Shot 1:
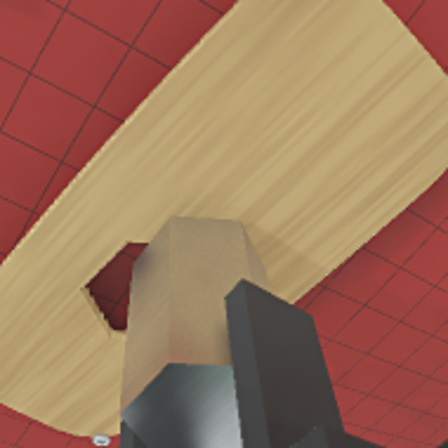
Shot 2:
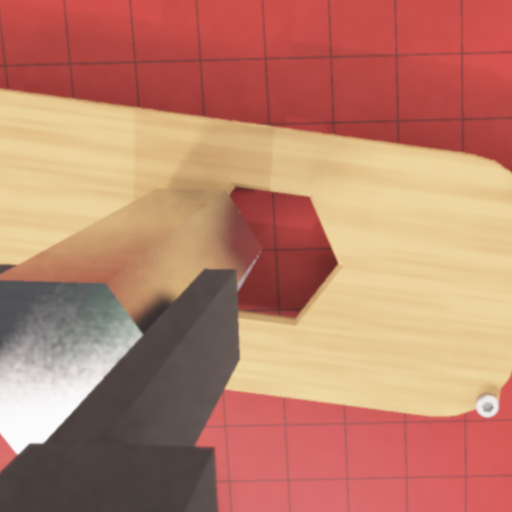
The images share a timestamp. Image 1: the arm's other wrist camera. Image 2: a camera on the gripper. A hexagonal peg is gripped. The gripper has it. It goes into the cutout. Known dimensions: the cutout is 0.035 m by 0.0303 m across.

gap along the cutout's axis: 3 mm
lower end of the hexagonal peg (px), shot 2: [194, 246]
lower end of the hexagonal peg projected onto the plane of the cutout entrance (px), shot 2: [199, 243]
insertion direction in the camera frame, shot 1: [-0.14, -0.53, 0.84]
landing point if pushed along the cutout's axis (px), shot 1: [199, 260]
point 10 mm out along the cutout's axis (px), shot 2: [252, 269]
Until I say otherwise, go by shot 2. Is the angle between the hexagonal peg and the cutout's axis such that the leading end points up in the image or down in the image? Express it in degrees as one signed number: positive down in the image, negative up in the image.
-5.1
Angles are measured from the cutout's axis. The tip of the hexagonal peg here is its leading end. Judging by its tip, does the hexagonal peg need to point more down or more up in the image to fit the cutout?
down
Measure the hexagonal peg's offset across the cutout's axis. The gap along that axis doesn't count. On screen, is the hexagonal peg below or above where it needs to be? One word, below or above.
above
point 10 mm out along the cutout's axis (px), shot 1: [156, 325]
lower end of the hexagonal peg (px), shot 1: [200, 267]
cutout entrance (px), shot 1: [155, 297]
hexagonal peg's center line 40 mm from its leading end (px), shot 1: [208, 395]
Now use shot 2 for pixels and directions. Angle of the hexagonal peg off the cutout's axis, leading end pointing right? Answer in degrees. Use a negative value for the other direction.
1.3
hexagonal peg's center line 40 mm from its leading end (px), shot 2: [85, 348]
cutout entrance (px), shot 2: [264, 255]
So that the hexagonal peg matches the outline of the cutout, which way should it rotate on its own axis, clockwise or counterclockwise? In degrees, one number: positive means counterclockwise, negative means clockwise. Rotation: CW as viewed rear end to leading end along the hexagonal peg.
-6.8
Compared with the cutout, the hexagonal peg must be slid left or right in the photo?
Right
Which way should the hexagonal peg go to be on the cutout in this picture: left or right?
right
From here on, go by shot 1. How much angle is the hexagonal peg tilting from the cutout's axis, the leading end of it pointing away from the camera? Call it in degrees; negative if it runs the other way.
4.2
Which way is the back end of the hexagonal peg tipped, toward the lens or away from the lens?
Toward the lens
